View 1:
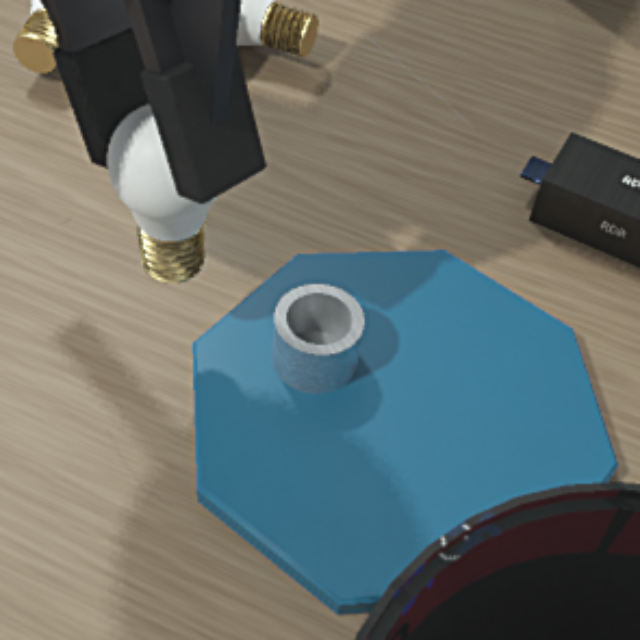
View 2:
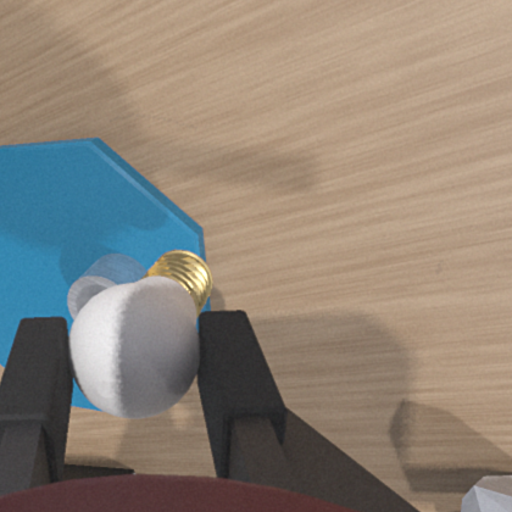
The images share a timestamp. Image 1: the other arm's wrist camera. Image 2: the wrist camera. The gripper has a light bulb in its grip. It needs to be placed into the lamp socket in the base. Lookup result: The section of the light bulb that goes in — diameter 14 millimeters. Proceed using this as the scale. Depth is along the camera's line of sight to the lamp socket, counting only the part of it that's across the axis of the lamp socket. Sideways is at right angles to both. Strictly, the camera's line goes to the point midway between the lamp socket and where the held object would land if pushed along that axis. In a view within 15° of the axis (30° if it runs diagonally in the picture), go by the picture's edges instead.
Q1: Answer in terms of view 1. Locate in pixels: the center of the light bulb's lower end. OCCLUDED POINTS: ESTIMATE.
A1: (173, 260)
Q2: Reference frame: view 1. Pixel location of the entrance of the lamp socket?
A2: (319, 318)
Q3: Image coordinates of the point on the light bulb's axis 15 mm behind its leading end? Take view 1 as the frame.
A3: (170, 212)
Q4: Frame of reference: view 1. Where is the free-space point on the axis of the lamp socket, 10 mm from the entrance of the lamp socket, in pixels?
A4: (322, 289)
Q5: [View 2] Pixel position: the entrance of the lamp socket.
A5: (99, 308)
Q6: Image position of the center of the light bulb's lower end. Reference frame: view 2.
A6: (183, 277)
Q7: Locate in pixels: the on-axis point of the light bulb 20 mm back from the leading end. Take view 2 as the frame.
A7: (151, 323)
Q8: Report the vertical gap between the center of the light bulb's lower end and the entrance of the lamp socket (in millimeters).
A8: 10.7
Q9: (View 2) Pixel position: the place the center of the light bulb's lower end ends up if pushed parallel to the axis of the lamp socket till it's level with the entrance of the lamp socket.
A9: (196, 257)
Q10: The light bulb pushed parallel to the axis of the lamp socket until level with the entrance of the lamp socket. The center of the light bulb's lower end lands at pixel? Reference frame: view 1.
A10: (175, 292)
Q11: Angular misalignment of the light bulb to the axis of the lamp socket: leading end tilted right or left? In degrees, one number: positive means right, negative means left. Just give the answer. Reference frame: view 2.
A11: 1
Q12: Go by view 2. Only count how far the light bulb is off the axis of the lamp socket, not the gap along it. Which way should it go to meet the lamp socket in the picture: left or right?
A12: Left
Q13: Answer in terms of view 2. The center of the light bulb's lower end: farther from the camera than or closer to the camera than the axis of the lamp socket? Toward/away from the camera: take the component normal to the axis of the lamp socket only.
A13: Closer
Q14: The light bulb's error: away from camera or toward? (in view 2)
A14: Toward the camera.
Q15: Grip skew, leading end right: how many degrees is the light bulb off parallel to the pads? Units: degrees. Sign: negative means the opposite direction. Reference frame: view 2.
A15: 24
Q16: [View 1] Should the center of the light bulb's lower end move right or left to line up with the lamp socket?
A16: Right
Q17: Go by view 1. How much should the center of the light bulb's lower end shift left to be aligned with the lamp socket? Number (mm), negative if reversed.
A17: -32.4
